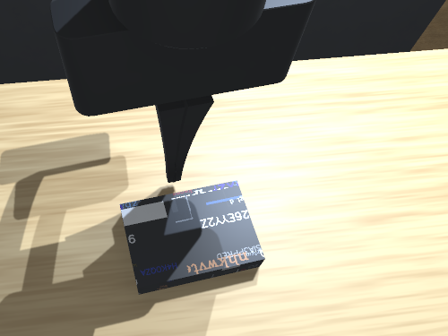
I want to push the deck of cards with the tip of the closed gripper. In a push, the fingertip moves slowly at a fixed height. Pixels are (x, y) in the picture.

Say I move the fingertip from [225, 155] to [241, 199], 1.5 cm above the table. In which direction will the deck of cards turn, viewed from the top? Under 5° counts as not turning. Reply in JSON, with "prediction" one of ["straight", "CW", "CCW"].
{"prediction": "CW"}

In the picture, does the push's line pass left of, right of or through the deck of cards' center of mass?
Right of it

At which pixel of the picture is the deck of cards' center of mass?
[189, 235]

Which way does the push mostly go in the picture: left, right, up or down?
down
